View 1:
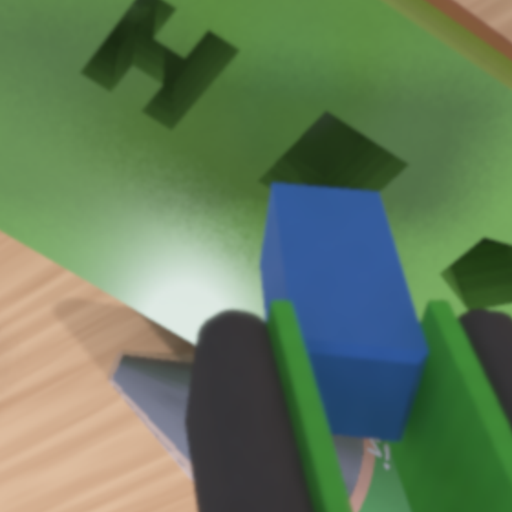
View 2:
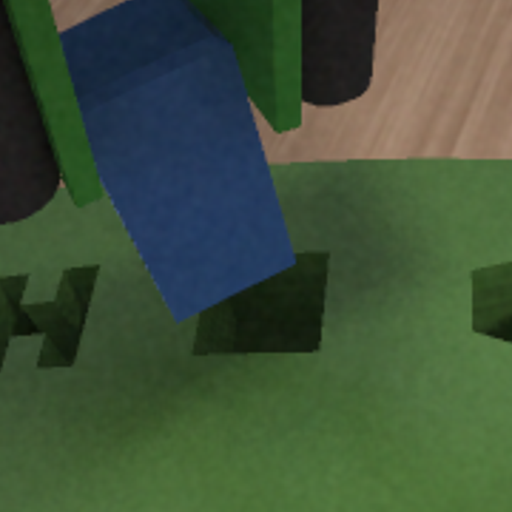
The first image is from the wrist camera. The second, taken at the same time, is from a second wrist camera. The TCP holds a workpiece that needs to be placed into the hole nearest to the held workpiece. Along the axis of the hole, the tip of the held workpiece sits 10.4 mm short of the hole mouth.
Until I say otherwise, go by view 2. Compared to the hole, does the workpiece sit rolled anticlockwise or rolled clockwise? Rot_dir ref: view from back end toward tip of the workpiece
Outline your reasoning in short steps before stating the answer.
Across its tip, its midline runs from [165, 283] to [262, 234]
Matched to the hole, that would run from [162, 262] to [267, 254]
So it's rolled about 31° anticlockwise
So: anticlockwise

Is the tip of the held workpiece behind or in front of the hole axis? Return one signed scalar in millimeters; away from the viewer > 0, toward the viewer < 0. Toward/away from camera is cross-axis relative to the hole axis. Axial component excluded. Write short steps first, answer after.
View 2: tip at [214, 258], hole at [262, 301]
View 1: tip at [316, 224], hole at [332, 173]
Let g be the gap along the axis, d the offset away from view 2's camera, and s the offset to the right in view 2
s ≈ -2.9 mm
In view 2 it looks 5.5 mm out along the axis: 0.64 g + 0.77 d + 0.02 s = 5.5
In view 1 it looks 5.7 mm out along the axis: 0.57 g - 0.72 d + 0.39 s = 5.7
Solving: g = 10.3 mm, d = -1.3 mm
So: -1.3

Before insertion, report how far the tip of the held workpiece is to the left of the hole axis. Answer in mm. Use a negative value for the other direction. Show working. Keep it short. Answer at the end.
Tip at [214, 258], hole at [262, 301]
Gap along the axis ≈ 10.4 mm
Pushed straight in, it lands at [239, 319]
Its miss has a component of 28.0 px to the left
Scale that way ≈ 9.51 px/mm
Offset = 28.0 / 9.51 = 2.9 mm
So: +2.9

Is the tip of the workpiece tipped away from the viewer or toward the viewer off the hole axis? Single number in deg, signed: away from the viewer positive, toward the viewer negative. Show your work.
Tip at [214, 258]
20 mm back along its center line: [149, 102]
If it were straight, that would be at [149, 102]
The difference has a component of 0.1 px away from the viewer
At about 6.96 px/mm, that's 0.1 / 6.96 = 0.0 mm
Its back end leans asin(0.0 / 20) = 0° that way
So: 0

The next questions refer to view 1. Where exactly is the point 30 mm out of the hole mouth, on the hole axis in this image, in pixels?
[372, 340]

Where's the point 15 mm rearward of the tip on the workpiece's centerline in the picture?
[333, 311]

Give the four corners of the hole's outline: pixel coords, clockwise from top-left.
[326, 110], [409, 164], [337, 231], [257, 181]

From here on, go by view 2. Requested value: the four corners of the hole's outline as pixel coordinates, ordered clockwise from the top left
[210, 257], [330, 251], [319, 351], [191, 355]

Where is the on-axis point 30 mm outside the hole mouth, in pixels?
[183, 84]

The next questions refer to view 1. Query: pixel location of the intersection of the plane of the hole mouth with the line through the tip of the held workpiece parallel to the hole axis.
[306, 176]
